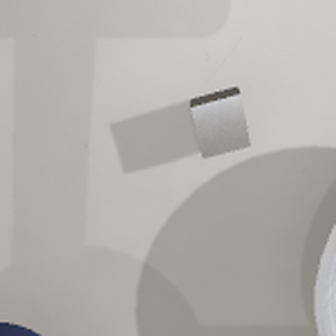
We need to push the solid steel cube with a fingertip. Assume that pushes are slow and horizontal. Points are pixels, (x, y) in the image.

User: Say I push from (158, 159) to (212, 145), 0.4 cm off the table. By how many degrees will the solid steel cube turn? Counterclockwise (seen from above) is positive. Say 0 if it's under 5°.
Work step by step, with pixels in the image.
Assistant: In the image, it goes mostly right.
The center of mass is at (220, 122).
The push's line passes below the center of mass.
Pushing right, below the center of mass, turns it counterclockwise.
Answer: 52
